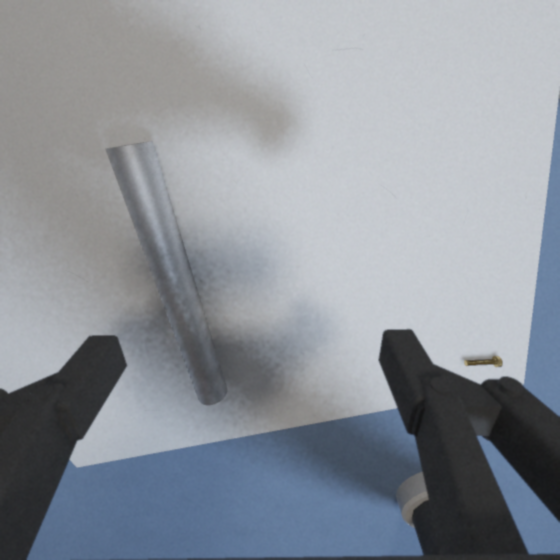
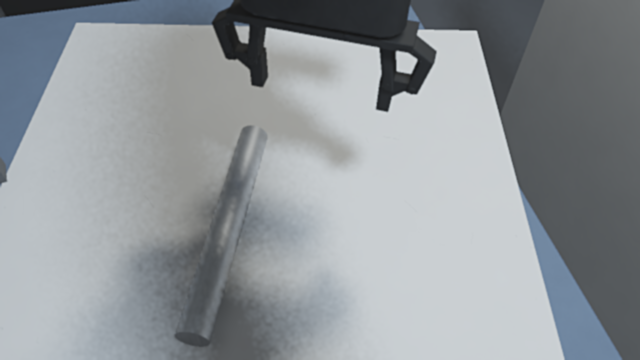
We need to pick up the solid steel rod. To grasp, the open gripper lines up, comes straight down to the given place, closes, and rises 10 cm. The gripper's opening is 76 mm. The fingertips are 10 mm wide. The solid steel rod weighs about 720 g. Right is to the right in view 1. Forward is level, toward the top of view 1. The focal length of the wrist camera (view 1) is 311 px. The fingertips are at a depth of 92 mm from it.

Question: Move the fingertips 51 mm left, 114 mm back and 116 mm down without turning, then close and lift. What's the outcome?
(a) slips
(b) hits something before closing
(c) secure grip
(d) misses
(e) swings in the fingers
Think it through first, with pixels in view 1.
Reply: Open fingertips: (157, 363) and (252, 361)
Their height above the table: 9 mm
Way in: clear.
The fingers overlap it by 16 mm from their tips.
Width at the pads: 25 mm
Once gripped, the pads press on it about 5° from head-on.
Weight: about 720 g
Center of mass: (179, 294), 66 mm horizontally from the middle of where it's gripped
That's more twist than the pads can resist.
Answer: e

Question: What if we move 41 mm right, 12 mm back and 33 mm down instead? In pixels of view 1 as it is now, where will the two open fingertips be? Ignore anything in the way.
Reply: (266, 320) and (452, 316)

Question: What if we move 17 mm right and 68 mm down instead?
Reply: (219, 257) and (374, 254)

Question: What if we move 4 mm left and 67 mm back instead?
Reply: (154, 480) and (345, 477)
